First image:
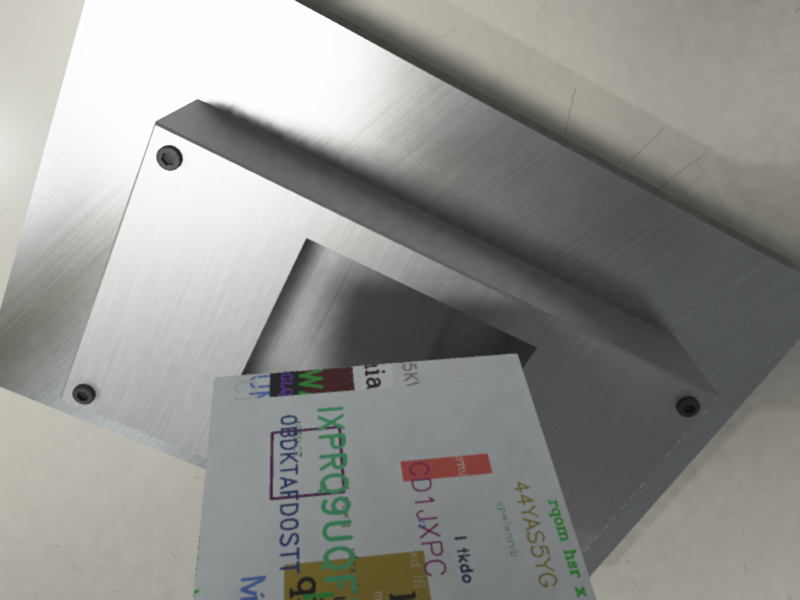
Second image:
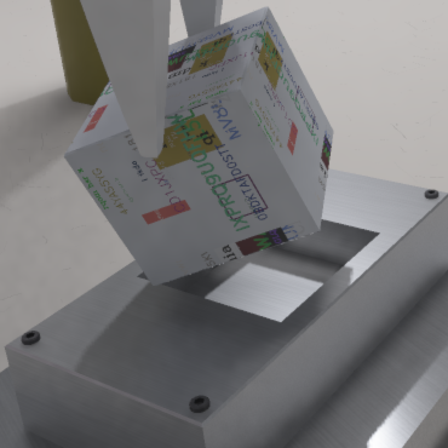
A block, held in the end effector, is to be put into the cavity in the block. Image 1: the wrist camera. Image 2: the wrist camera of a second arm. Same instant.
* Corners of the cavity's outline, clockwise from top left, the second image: (136, 276), (247, 201), (380, 233), (280, 322)
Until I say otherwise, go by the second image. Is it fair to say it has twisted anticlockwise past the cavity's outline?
Yes
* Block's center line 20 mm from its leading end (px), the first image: (379, 533)
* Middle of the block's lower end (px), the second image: (249, 205)
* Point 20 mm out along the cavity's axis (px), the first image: (362, 442)
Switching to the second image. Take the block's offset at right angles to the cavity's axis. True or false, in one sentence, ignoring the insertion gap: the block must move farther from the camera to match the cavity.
True, it must move farther from the camera.
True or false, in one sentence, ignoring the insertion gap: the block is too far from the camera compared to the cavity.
False, it is not too far from the camera.
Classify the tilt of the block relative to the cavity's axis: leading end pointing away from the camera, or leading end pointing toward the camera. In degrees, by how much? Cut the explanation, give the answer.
Away, 3°
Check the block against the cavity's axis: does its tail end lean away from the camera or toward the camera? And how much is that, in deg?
Toward, 3°
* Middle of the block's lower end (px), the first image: (370, 447)
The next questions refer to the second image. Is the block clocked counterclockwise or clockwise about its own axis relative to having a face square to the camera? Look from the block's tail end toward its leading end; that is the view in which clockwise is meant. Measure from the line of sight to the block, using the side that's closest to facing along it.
Clockwise
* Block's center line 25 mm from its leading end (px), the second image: (214, 146)
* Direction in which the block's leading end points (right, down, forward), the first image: [-0.11, -0.70, 0.70]
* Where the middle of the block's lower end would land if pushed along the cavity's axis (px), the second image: (256, 256)
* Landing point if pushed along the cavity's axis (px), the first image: (374, 398)
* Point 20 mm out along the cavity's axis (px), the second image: (255, 202)
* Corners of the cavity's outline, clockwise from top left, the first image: (306, 237), (537, 347), (419, 518), (213, 433)
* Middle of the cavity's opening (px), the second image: (261, 254)
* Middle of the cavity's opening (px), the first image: (368, 392)
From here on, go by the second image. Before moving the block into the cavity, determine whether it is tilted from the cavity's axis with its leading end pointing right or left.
Right
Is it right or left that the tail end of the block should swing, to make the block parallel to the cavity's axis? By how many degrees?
Right, 21°
